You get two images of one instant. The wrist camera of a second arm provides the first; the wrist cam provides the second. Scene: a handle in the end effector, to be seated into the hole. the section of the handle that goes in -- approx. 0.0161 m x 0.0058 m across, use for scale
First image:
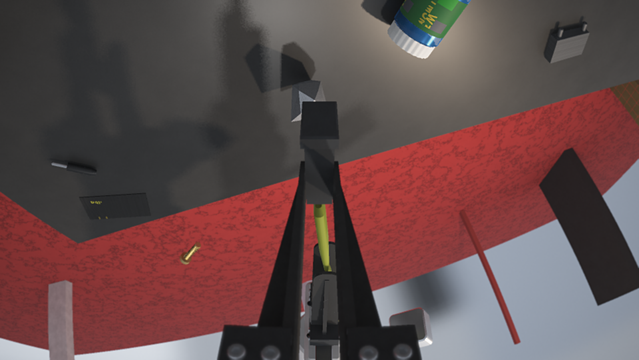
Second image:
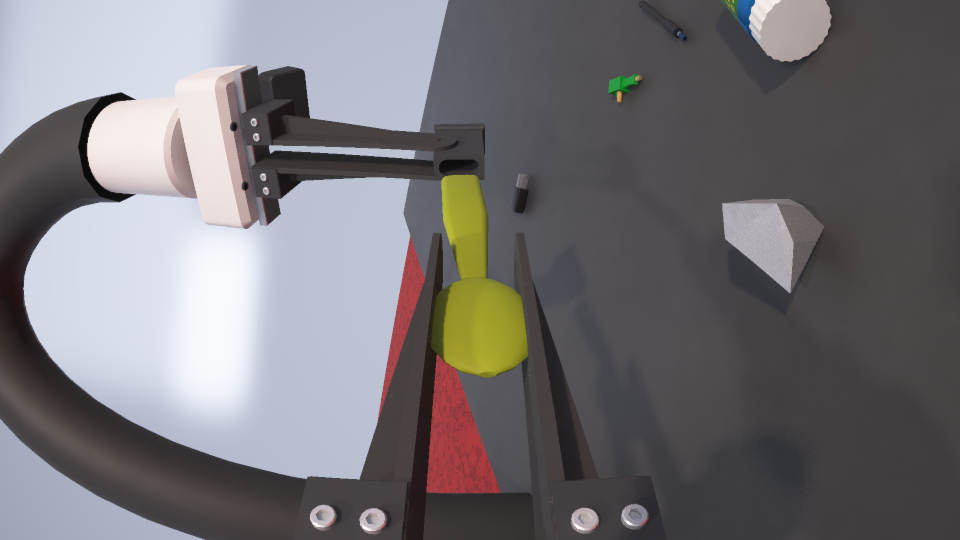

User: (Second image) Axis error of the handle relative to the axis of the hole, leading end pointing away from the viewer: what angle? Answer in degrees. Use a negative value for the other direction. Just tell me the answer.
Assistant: 4

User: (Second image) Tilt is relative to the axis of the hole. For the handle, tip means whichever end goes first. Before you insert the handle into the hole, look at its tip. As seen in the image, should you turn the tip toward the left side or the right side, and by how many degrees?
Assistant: The right side, 3 degrees

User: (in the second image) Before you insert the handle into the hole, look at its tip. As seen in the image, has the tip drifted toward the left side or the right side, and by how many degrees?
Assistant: The left side, 3 degrees
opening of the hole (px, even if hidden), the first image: (319, 186)
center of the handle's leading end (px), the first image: (318, 200)
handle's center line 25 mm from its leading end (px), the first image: (321, 226)
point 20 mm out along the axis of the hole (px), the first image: (319, 211)
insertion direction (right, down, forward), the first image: [0.00, -0.68, -0.73]
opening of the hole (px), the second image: (459, 167)
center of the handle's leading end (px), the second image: (460, 178)
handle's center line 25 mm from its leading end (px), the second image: (463, 199)
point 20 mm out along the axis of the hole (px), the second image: (458, 185)
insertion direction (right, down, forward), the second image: [-0.03, -0.54, 0.84]
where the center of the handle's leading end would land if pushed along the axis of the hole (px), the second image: (460, 168)
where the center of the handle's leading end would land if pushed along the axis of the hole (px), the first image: (318, 185)
